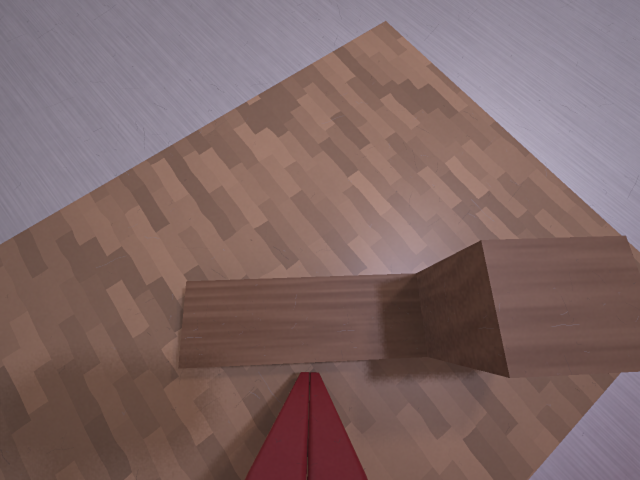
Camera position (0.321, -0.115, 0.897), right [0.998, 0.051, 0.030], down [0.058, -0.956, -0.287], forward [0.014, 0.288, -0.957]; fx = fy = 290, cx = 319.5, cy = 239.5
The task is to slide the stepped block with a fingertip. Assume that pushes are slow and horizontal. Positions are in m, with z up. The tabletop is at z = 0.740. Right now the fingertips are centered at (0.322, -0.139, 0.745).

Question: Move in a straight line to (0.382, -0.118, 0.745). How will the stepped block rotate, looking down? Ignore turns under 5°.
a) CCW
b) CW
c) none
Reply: c
